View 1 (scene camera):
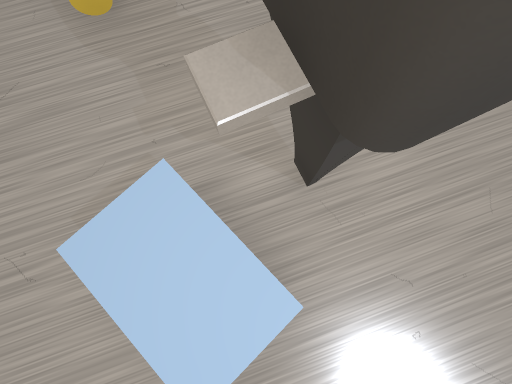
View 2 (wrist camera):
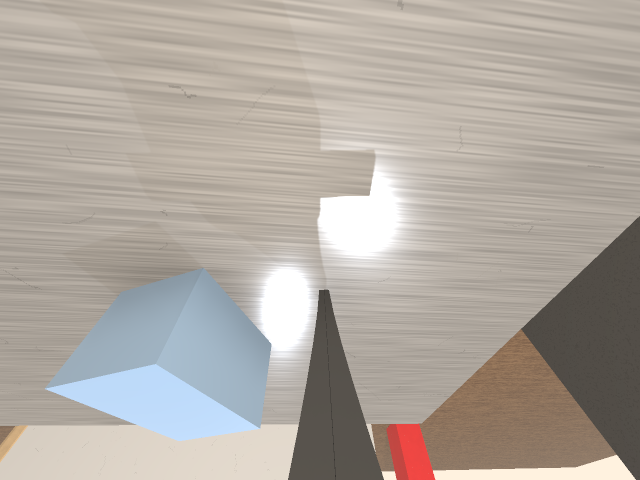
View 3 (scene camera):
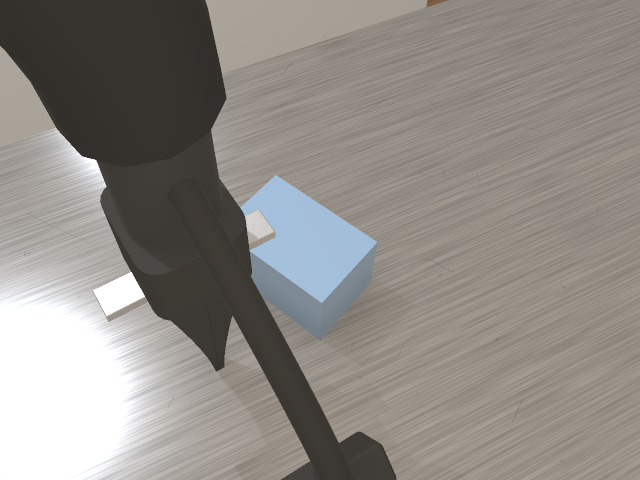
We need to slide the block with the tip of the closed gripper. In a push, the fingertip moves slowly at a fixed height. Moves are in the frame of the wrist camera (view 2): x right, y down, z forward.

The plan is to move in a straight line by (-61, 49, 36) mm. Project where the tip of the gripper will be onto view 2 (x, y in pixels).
(245, 349)

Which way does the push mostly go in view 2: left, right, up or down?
left

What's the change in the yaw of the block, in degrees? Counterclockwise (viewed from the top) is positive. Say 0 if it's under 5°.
-29

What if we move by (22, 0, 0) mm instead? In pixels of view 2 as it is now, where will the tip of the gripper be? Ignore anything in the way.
(359, 297)
